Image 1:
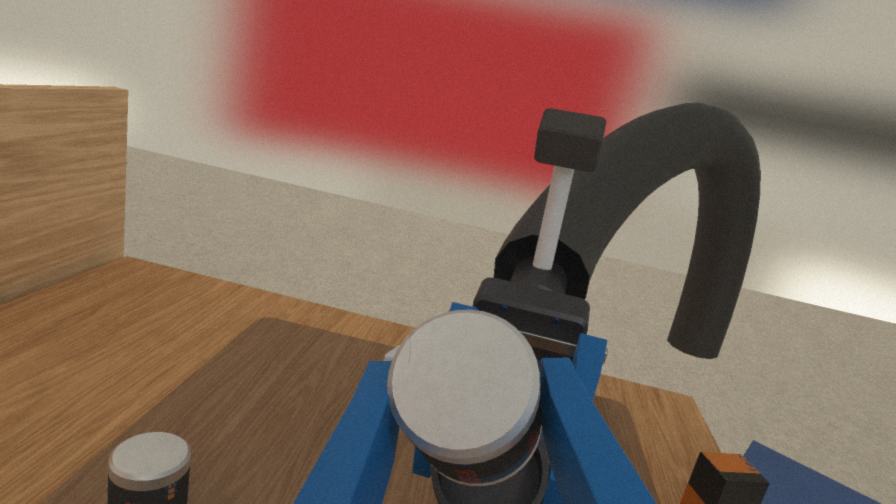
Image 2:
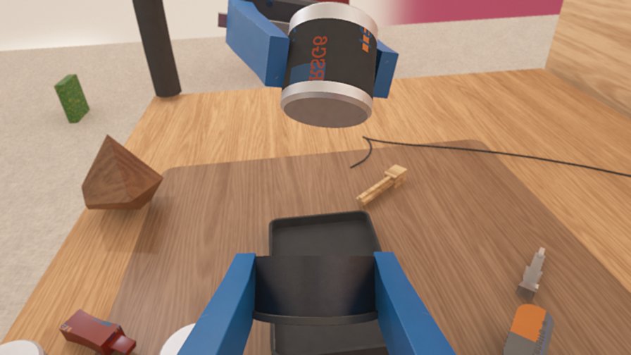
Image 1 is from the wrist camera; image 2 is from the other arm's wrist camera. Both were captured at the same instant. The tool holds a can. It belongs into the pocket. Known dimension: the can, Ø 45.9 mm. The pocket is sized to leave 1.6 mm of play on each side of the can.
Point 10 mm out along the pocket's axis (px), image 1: [489, 462]
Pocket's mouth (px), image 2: [315, 256]
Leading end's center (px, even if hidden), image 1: [478, 420]
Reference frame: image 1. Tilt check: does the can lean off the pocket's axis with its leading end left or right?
Right
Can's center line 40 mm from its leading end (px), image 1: [464, 385]
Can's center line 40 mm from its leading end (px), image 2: [332, 41]
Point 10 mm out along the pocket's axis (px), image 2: [315, 235]
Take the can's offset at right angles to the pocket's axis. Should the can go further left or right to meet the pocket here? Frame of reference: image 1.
right
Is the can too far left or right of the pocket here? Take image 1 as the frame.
left
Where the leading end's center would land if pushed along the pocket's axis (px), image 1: [481, 455]
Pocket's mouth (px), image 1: [489, 466]
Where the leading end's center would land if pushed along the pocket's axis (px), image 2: [325, 256]
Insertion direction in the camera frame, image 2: [0.00, 0.98, -0.20]
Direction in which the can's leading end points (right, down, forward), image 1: [0.15, 0.52, 0.84]
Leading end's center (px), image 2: [325, 114]
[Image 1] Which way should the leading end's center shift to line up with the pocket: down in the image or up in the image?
Down
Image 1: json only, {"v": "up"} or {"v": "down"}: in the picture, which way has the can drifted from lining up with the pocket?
{"v": "up"}
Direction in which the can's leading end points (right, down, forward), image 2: [-0.10, 0.98, -0.19]
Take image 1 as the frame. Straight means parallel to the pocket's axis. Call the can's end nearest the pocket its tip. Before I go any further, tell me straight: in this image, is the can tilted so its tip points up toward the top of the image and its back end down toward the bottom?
No
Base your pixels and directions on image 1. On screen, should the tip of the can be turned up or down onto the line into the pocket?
up
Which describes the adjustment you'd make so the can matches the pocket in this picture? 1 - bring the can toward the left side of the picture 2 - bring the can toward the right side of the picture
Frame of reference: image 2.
1
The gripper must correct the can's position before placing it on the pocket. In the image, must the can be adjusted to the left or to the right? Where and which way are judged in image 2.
To the left
